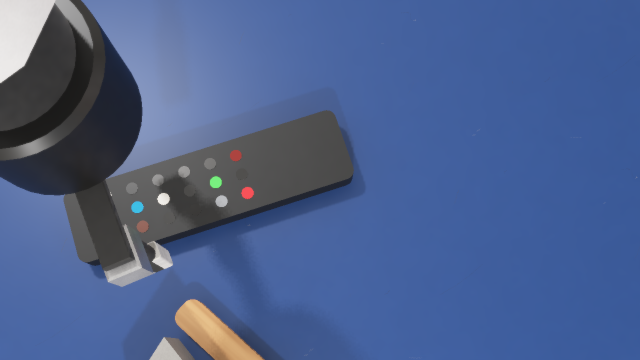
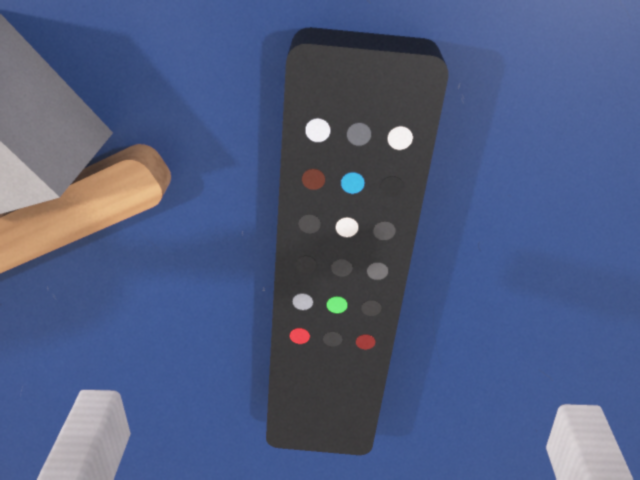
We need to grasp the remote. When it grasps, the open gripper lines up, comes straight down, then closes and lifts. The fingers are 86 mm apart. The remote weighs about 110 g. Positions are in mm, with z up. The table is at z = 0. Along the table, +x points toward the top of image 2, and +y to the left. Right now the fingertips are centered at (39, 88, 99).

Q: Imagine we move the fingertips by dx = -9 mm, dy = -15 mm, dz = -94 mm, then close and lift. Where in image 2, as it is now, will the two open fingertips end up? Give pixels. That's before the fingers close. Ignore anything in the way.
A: (259, 216) and (513, 221)

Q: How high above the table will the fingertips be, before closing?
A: 5 mm

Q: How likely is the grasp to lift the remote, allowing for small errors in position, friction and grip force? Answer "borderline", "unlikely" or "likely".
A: likely

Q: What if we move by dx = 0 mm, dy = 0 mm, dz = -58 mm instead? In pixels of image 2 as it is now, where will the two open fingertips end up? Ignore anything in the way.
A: (189, 253) and (493, 259)

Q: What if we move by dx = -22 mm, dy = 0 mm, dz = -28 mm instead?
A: (174, 386) and (502, 396)

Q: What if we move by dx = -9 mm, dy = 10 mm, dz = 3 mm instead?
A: (82, 453) and (498, 467)
